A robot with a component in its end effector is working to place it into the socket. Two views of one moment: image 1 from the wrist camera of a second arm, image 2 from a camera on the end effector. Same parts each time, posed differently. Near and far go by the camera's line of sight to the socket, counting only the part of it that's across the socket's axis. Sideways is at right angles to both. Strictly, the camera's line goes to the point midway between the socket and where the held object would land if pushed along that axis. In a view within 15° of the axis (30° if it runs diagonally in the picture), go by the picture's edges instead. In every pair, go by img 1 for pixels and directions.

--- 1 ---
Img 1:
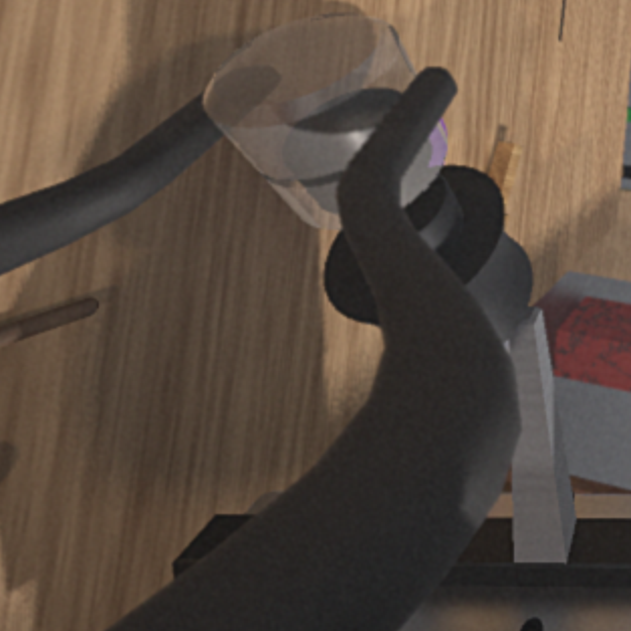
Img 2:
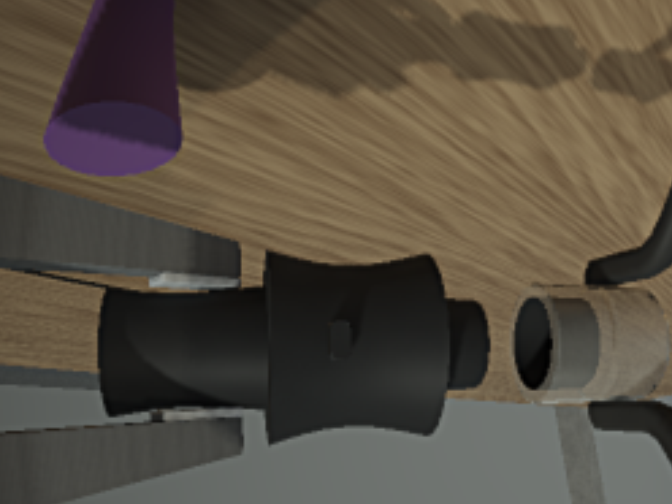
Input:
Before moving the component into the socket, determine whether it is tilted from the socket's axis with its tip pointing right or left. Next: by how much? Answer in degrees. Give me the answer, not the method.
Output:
0°
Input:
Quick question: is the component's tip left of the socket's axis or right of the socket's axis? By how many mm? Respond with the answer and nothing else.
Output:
0.0 mm

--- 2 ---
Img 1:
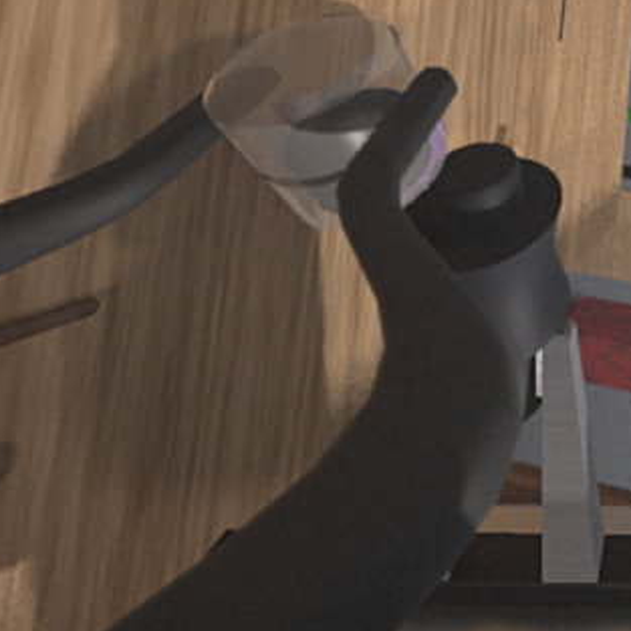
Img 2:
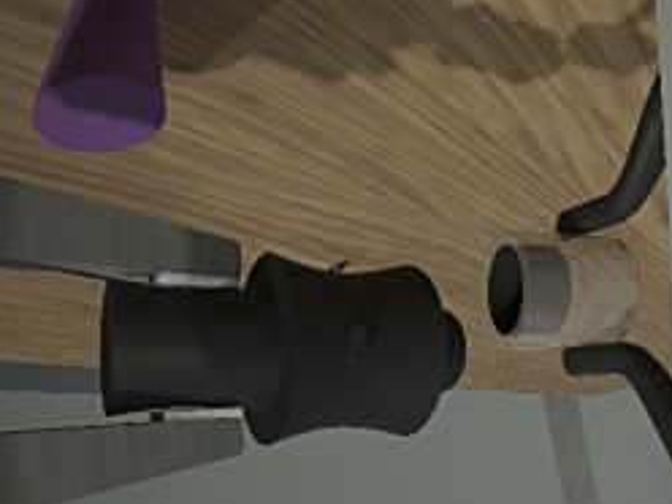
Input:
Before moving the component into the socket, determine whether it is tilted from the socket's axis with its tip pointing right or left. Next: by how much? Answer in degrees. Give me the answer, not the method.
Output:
right, 12°
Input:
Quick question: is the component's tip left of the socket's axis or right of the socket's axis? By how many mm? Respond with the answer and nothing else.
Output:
right, 12.7 mm

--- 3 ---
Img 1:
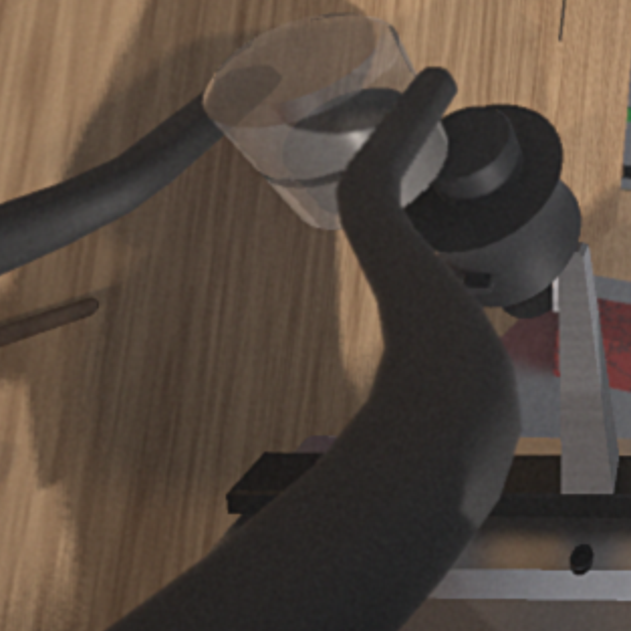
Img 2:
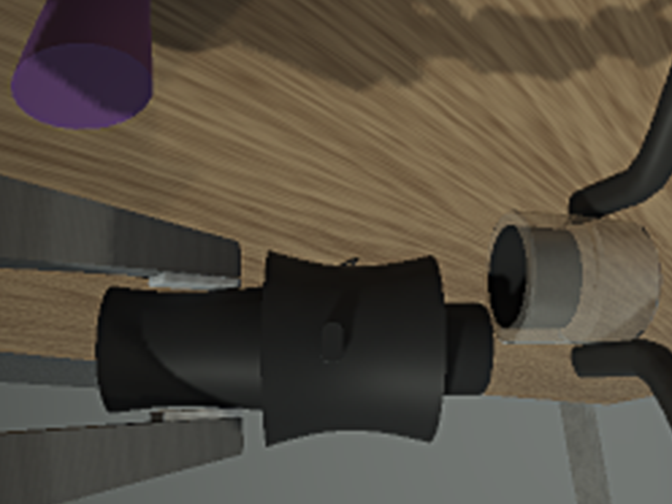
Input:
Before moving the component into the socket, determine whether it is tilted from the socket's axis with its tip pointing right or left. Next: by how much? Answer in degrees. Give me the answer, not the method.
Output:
left, 2°
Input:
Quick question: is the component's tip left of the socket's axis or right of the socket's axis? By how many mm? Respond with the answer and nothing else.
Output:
right, 13.0 mm
